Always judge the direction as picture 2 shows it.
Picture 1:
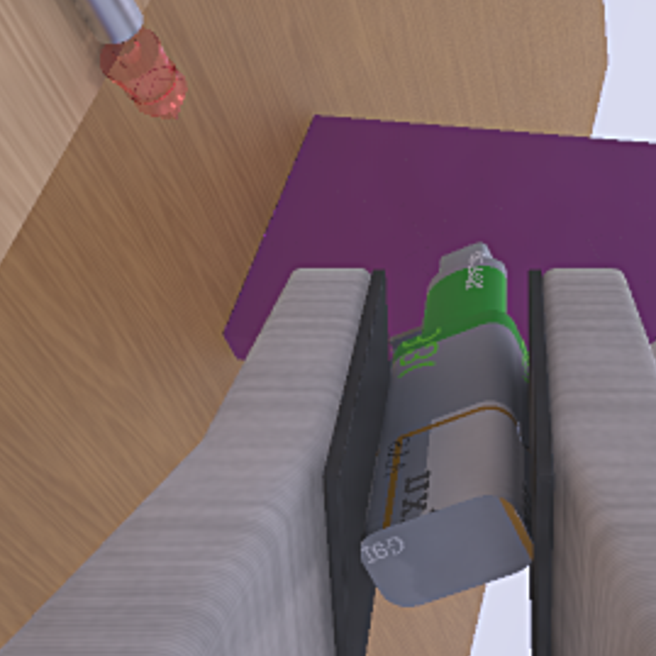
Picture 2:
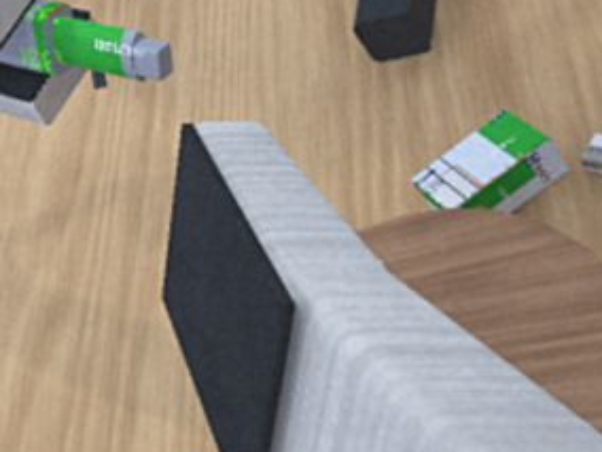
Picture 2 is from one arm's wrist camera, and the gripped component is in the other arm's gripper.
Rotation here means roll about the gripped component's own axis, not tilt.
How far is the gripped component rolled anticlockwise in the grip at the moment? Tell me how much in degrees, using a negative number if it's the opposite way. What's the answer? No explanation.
-23
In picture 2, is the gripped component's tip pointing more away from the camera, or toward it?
Toward
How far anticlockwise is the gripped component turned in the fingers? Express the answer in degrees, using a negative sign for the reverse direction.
-23
